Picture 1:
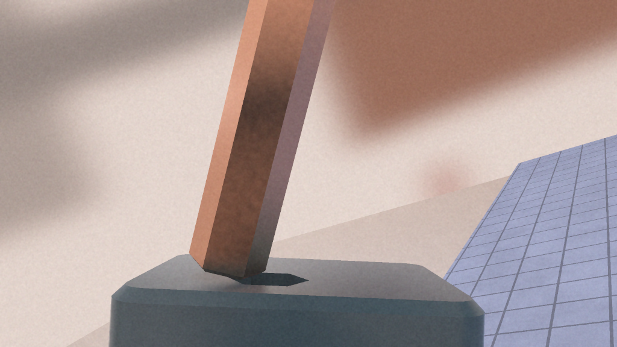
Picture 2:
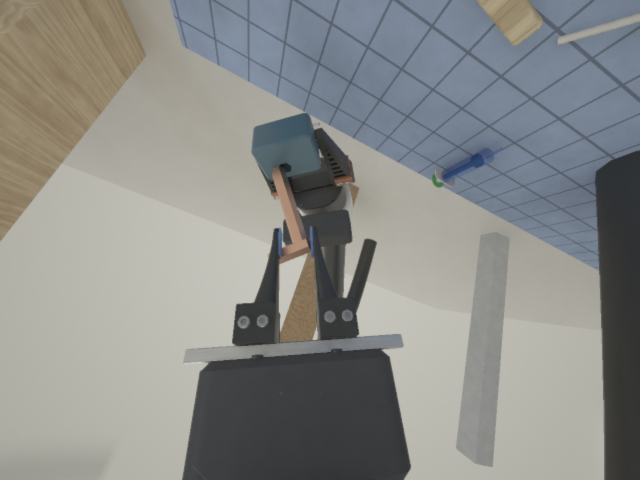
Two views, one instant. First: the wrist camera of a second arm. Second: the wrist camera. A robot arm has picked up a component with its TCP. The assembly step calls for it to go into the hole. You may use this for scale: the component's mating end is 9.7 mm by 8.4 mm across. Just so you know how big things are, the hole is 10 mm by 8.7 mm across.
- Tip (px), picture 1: (226, 266)
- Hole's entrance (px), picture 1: (268, 278)
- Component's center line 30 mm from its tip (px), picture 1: (286, 25)
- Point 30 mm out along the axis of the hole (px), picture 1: (279, 35)
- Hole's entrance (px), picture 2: (285, 168)
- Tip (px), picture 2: (277, 170)
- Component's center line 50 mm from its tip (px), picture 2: (297, 232)
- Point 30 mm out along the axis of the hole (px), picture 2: (285, 203)
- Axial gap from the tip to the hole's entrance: 1.2 mm
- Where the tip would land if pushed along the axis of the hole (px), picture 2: (277, 168)
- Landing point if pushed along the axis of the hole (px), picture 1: (225, 275)

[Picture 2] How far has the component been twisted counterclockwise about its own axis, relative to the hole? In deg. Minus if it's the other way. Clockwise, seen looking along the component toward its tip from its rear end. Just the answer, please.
3

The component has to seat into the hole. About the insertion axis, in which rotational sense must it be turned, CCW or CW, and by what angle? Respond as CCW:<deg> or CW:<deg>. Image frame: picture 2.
CW:3

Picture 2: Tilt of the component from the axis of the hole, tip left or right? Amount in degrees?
Left, 15°

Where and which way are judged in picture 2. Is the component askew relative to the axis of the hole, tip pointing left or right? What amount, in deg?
Left, 15°

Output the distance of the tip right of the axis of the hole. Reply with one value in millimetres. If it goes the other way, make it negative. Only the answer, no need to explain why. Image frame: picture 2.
-5.3

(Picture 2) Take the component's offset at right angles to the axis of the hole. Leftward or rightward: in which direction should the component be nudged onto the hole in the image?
Rightward

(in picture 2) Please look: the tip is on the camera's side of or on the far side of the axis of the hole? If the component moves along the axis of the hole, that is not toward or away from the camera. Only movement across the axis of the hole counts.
Far side

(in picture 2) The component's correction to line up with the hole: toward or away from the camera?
Toward

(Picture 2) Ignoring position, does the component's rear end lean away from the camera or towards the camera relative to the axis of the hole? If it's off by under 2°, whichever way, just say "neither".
Away
